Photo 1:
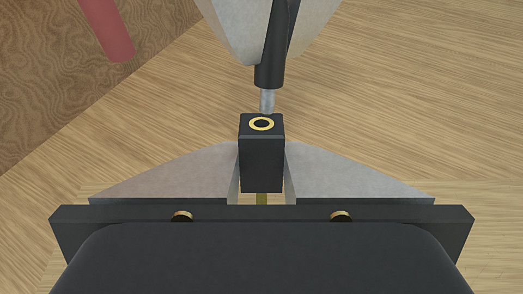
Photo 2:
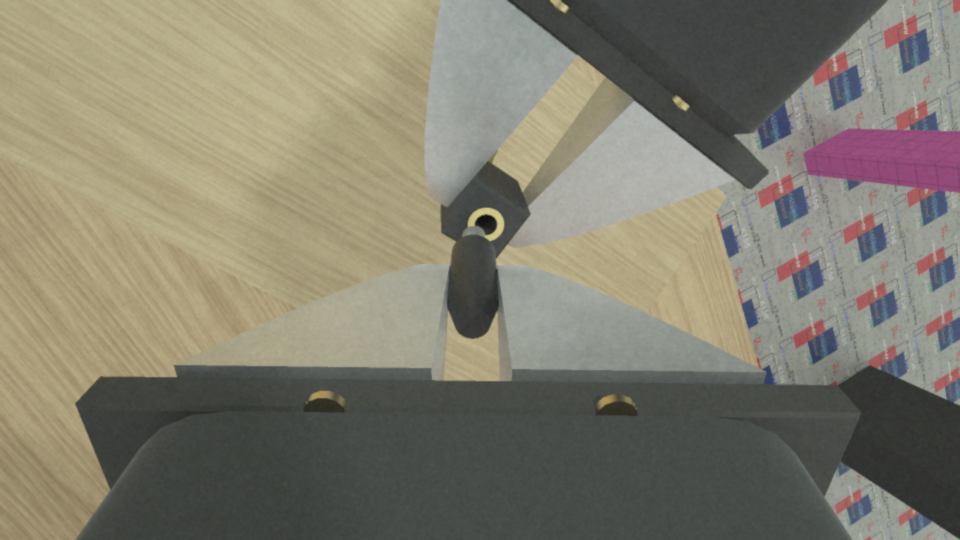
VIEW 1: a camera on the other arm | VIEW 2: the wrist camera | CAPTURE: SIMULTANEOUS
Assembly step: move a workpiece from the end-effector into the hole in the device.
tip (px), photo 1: (266, 112)
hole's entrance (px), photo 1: (261, 123)
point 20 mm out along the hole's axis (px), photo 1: (261, 69)
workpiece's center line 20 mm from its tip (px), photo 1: (270, 57)
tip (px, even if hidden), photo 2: (473, 234)
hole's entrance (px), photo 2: (485, 224)
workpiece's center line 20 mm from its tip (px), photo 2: (473, 273)
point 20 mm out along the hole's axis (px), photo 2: (493, 261)
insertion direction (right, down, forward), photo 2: [-0.07, -0.46, 0.88]
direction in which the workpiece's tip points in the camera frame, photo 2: [0.00, -0.47, 0.88]
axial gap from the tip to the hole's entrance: 2.7 mm
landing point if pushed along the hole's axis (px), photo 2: (473, 230)
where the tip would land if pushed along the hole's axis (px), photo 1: (266, 119)

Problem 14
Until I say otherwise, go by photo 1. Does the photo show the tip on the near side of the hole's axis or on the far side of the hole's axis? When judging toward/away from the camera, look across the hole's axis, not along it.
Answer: far side

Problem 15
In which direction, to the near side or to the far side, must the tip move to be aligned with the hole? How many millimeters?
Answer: near side, 2.9 mm

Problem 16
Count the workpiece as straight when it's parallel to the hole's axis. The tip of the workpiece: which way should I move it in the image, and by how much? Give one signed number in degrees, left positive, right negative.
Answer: -3°

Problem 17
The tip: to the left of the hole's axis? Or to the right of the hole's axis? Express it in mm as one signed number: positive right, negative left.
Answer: 1.8

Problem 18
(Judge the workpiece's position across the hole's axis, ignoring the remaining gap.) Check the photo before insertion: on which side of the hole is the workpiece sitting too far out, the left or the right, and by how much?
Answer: The right, 1.8 mm

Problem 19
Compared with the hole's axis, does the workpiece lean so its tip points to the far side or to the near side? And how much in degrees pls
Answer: near side, 2°

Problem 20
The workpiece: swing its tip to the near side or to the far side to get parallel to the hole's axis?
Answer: far side

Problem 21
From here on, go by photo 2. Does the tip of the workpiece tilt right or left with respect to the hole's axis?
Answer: right

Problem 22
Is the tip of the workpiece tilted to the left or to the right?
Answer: The tip is tilted to the right.
